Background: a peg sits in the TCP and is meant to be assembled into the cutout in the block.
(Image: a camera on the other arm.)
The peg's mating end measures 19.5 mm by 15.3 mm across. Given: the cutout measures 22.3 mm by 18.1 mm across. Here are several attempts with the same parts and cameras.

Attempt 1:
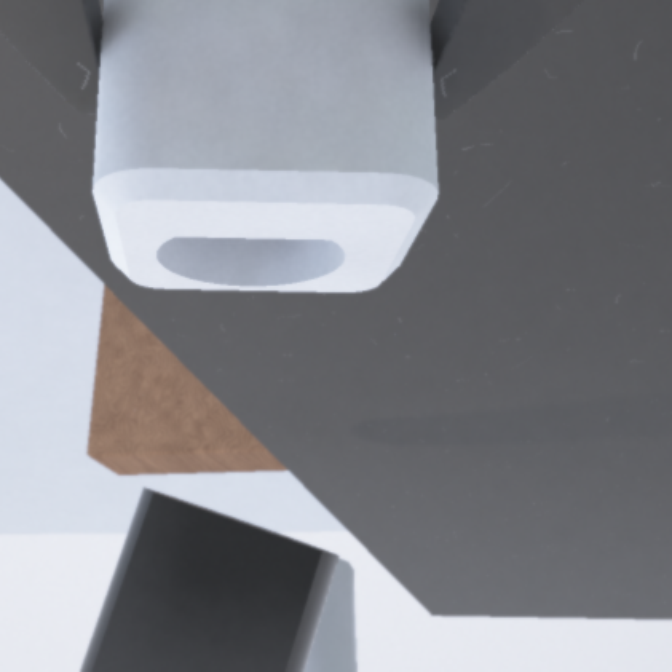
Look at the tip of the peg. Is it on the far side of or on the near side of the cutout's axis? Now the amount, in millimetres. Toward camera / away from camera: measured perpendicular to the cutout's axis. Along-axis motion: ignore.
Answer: Near side, 15.5 mm
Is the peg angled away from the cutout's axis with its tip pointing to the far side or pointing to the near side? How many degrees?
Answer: Near side, 5 deg
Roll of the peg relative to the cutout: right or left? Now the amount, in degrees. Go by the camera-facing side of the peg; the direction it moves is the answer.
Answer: Left, 5 deg
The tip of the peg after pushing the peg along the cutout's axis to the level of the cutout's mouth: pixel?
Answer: (244, 209)
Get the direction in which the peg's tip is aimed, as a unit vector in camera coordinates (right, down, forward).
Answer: [0.32, -0.93, 0.18]
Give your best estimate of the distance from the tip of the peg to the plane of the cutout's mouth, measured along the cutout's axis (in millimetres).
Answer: 31.5 mm

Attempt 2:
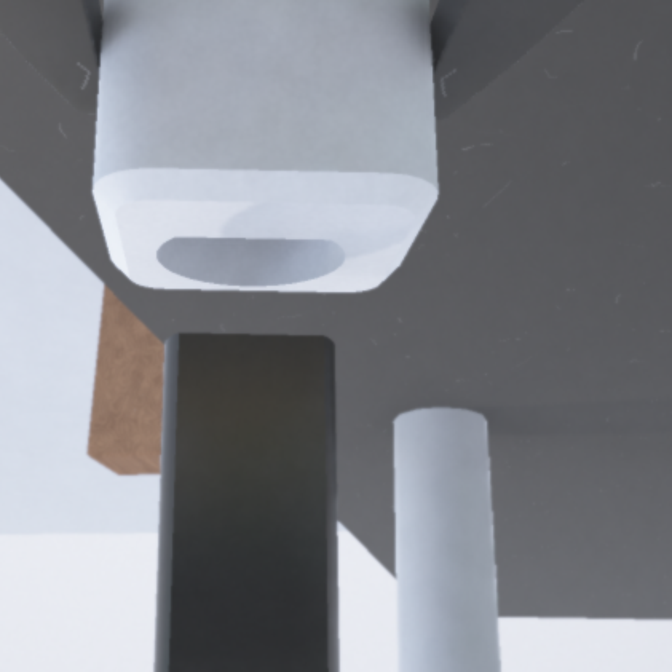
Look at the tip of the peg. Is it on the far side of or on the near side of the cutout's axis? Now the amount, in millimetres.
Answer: 0.0 mm
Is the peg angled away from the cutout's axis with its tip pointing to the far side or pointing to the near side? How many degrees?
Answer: 0 deg
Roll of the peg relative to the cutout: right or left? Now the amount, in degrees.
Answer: 0 deg
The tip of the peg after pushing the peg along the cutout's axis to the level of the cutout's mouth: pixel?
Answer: (250, 258)
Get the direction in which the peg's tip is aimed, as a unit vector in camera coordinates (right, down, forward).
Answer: [0.02, -0.96, 0.29]
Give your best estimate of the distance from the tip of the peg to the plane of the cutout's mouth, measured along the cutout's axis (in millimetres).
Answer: 10.7 mm

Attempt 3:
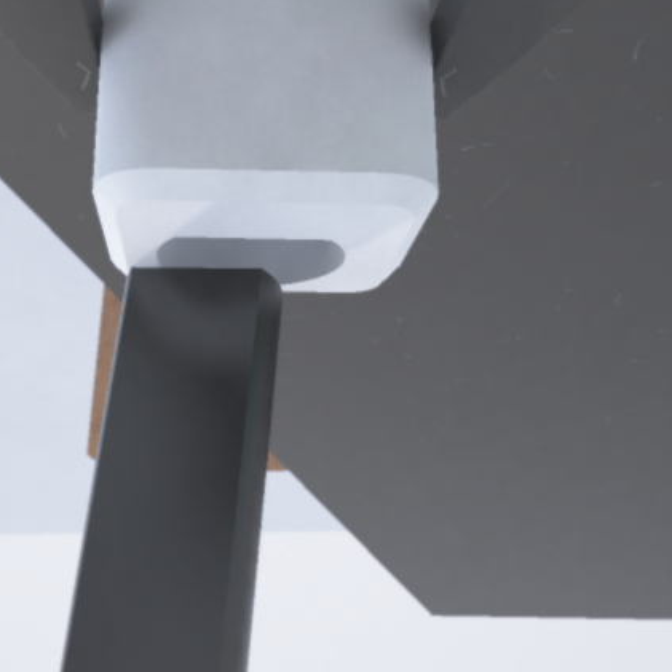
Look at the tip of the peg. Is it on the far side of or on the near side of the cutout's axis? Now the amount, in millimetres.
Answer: Far side, 7.3 mm
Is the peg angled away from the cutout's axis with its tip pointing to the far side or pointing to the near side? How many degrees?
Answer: Far side, 10 deg
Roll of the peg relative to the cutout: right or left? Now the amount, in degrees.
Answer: Left, 12 deg
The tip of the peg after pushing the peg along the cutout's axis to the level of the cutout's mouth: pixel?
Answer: (205, 276)
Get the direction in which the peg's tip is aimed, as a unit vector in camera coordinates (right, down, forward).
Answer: [0.12, -0.89, 0.45]
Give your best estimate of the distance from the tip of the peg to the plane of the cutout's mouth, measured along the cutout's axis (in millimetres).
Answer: 1.6 mm

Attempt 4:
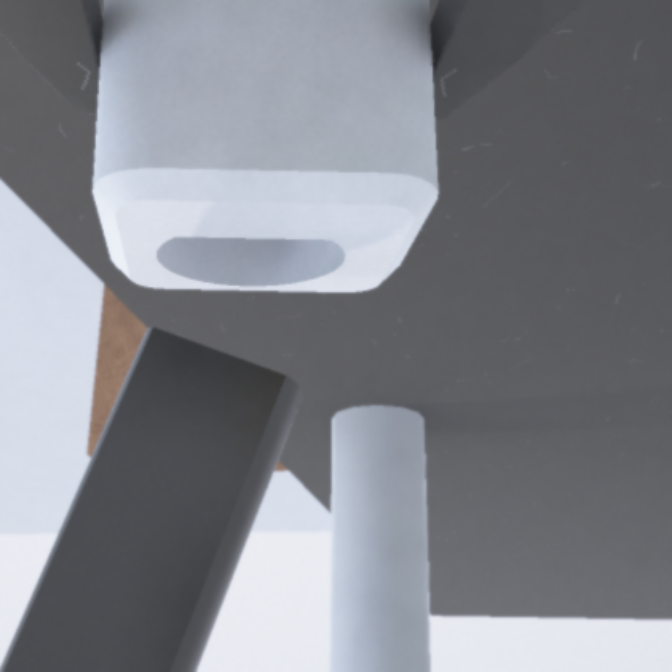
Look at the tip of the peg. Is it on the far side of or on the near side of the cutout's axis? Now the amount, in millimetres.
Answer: Far side, 0.7 mm
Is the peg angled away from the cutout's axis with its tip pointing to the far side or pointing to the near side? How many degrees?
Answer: Near side, 1 deg
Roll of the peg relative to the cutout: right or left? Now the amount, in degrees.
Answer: Left, 8 deg
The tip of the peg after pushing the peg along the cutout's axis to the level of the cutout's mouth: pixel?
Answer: (226, 259)
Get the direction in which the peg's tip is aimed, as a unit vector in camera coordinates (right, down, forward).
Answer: [0.38, -0.89, 0.25]
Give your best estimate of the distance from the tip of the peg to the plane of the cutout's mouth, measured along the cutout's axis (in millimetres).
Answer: 12.6 mm

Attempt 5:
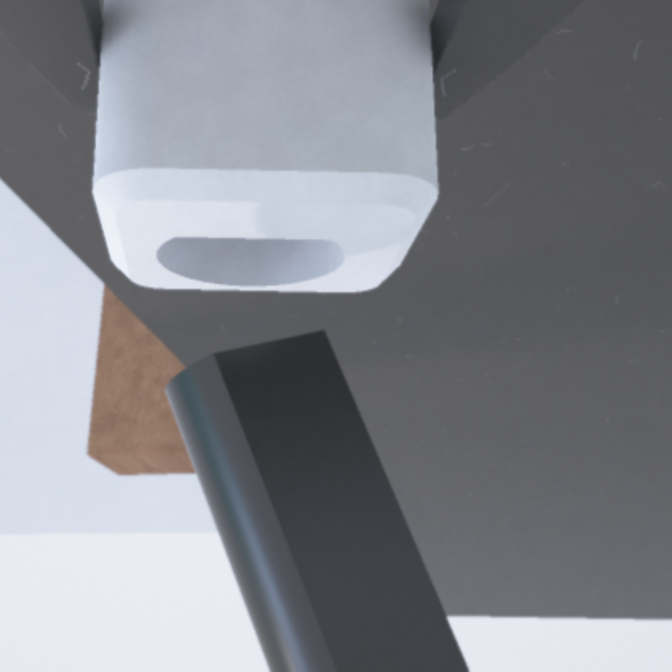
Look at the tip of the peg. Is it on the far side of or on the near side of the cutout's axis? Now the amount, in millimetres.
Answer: Near side, 0.5 mm
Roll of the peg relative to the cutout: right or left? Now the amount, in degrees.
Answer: Right, 31 deg
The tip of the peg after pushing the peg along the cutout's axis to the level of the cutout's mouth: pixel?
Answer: (246, 257)
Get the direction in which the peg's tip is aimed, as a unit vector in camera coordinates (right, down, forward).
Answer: [-0.35, -0.89, 0.28]
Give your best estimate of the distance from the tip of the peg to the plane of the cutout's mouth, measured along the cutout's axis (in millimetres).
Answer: 12.4 mm
